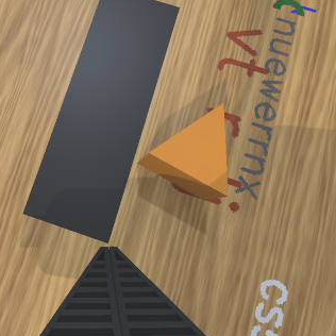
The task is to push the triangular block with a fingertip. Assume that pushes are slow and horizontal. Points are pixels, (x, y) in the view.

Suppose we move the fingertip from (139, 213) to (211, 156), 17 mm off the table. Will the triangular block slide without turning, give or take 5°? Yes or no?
No
